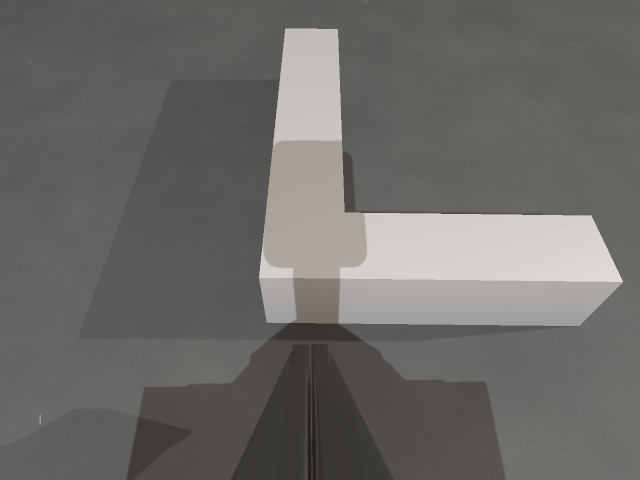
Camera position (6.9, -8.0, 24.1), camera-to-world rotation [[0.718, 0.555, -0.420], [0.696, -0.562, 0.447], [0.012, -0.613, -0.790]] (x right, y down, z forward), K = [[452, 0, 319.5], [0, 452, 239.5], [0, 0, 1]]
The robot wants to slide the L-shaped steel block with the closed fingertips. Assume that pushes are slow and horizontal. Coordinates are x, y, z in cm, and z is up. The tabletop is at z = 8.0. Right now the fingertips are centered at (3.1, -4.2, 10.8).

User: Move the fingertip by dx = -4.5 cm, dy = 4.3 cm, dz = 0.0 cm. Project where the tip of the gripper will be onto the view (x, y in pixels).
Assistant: (306, 216)

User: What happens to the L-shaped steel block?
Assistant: It slides, and turns clockwise by about 10° (seen from above).

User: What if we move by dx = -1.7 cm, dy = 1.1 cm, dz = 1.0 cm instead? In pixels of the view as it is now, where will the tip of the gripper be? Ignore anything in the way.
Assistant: (297, 296)
